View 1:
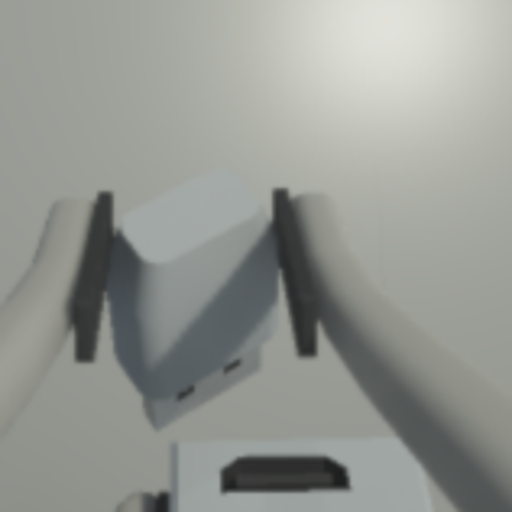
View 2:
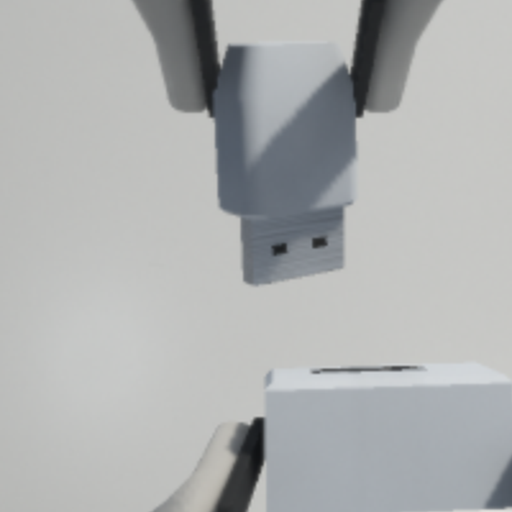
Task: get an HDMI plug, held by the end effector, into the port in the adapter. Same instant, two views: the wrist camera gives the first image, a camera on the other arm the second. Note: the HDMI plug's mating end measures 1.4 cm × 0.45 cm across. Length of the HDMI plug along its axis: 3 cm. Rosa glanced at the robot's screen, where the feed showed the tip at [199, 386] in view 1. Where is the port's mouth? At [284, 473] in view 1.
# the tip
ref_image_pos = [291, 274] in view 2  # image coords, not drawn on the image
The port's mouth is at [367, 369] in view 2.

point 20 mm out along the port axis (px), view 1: [286, 336]
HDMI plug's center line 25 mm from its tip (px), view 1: [192, 244]
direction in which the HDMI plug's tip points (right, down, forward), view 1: [0.03, 0.78, 0.62]
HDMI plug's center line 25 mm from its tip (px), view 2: [285, 80]
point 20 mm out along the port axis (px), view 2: [364, 217]
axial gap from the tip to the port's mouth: 12.7 mm
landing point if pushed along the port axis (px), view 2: [293, 371]
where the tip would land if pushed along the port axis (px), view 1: [200, 471]
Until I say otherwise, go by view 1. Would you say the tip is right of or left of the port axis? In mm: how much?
left, 9.7 mm
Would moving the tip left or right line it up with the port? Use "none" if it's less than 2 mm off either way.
right
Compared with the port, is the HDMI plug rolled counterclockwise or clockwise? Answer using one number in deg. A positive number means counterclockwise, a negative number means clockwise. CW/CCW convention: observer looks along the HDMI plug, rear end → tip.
31.6
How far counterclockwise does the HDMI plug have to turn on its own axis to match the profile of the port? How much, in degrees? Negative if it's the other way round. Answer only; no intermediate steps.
-31.6
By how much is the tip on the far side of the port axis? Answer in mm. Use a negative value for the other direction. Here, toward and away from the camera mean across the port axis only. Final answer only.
0.1
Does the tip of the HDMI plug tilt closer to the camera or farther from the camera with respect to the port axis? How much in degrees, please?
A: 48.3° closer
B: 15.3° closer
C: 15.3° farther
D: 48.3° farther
C
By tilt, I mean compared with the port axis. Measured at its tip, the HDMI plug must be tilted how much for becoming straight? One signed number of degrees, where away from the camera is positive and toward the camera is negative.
-15.3°
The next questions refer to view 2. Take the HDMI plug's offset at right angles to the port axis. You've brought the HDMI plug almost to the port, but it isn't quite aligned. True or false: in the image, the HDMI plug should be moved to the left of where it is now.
False
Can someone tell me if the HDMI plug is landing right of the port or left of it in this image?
It's landing left of it.
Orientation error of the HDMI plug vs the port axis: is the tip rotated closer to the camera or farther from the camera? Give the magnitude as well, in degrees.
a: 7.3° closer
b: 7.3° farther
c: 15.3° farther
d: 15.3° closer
c
